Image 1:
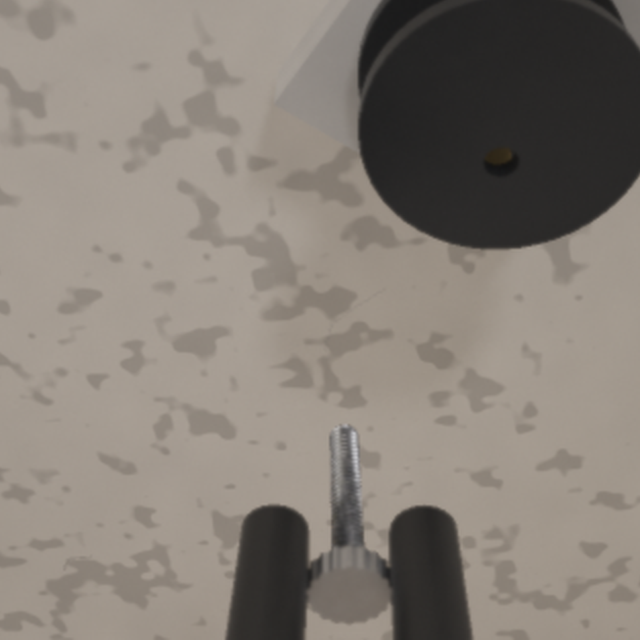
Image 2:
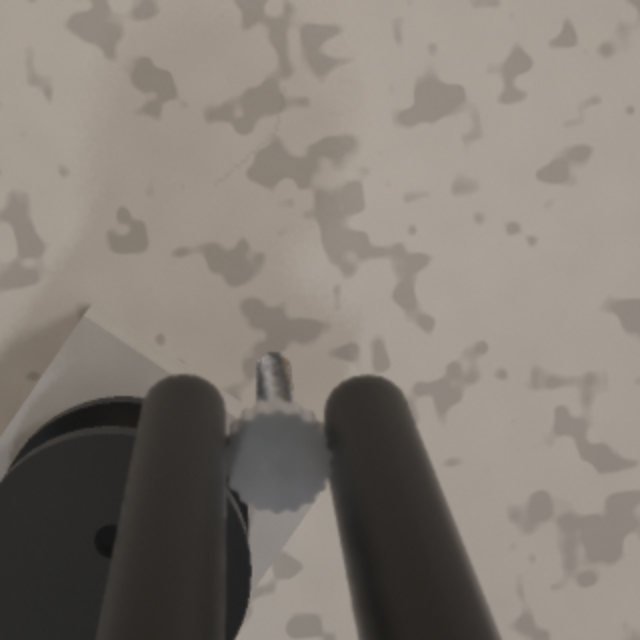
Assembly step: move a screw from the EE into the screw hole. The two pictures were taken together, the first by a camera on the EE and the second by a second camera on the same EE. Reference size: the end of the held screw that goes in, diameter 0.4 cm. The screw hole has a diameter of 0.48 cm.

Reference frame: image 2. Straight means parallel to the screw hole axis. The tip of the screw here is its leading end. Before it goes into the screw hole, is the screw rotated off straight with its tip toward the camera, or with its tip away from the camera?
It's rotated with its tip toward the camera.

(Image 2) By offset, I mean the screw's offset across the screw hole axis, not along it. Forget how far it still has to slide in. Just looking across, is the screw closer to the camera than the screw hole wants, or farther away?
closer

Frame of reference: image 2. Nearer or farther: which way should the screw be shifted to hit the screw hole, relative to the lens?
Farther

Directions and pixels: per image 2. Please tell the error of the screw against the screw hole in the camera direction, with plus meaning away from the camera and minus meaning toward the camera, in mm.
-32.2 mm

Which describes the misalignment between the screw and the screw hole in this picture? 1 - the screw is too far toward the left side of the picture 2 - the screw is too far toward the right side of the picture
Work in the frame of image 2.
2

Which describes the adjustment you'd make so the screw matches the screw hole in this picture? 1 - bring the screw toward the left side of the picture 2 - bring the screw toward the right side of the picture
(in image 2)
1

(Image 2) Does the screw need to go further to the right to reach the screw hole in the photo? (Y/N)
N
